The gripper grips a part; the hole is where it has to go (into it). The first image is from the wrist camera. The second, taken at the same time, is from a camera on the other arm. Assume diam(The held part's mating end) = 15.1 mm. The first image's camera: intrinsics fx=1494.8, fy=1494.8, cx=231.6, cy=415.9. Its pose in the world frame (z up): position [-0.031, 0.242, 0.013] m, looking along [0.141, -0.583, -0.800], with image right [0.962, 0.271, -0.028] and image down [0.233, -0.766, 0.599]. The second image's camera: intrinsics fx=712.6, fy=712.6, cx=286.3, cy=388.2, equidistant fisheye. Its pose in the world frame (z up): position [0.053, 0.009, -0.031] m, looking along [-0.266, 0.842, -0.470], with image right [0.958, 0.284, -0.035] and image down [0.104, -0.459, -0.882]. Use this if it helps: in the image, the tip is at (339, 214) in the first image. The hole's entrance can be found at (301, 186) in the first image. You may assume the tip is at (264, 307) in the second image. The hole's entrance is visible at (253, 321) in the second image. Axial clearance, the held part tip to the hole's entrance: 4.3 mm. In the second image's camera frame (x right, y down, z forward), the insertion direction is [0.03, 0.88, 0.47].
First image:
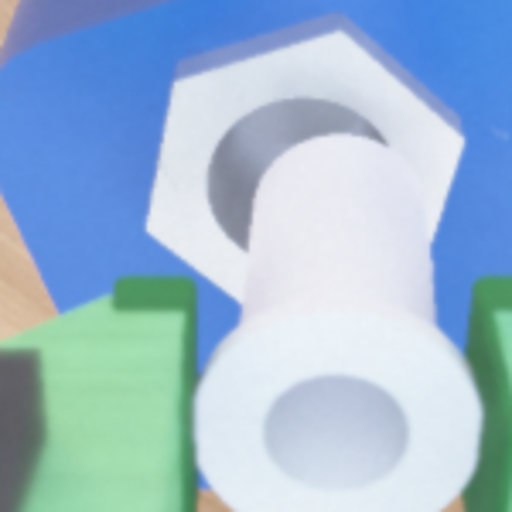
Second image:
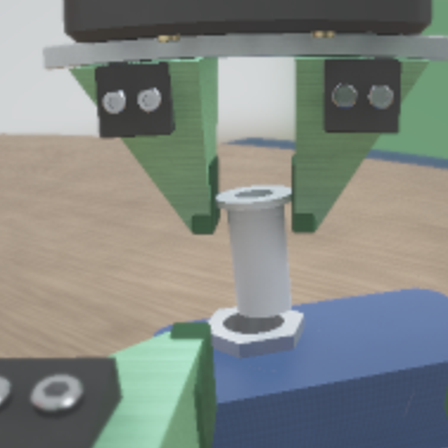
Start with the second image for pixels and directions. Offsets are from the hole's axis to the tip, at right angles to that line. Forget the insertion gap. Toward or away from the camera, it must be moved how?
Away from the camera
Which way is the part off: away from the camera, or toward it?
toward
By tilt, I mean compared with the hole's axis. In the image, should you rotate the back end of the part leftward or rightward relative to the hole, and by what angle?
Rightward, 2°
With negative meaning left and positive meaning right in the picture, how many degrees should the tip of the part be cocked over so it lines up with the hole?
-2°
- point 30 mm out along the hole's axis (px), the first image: (305, 380)
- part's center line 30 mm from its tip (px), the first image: (336, 416)
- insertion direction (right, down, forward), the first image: [0.03, -0.60, 0.80]
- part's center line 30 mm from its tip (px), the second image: (254, 201)
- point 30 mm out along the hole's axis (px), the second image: (247, 217)
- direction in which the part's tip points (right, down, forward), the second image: [0.07, 0.88, 0.46]
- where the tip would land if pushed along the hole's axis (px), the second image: (265, 321)
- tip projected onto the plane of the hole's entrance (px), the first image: (338, 190)
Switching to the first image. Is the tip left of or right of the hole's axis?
right
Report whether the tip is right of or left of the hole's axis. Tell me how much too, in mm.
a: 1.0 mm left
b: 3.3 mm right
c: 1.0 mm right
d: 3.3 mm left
b
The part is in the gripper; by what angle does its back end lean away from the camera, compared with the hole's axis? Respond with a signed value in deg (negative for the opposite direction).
-1
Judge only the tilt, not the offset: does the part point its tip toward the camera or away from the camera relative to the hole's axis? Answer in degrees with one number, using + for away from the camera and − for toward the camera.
+1
